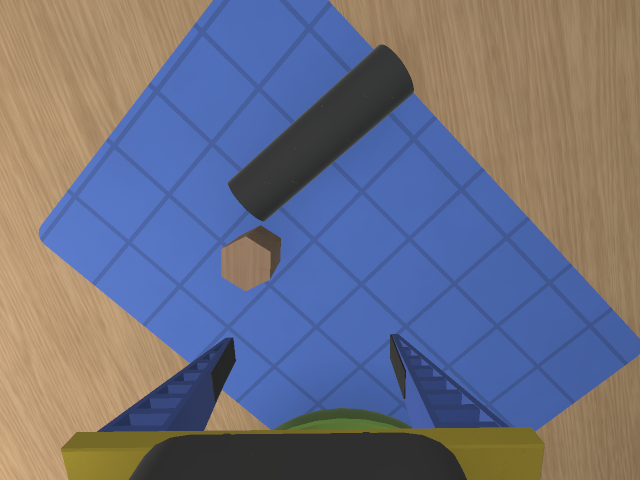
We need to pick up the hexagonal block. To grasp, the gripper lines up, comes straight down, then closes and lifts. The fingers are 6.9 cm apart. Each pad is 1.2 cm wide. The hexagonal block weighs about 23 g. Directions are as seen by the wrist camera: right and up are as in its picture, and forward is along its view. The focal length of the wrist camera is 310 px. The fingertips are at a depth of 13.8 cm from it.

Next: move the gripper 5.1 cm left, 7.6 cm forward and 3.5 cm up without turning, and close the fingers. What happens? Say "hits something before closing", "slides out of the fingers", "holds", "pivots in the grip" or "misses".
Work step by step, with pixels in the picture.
Open fingertips: [190, 260] and [289, 257]
Their height above the table: 2.8 cm
Way in: clear.
The fingers overlap it by 1.6 cm from their tips.
Width at the pads: 3.1 cm
Once gripped, the pads press on it head-on.
Weight: about 23 g
Center of mass: [253, 255], 0.1 cm horizontally from the middle of where it's gripped
The pads can hold that.
Answer: holds
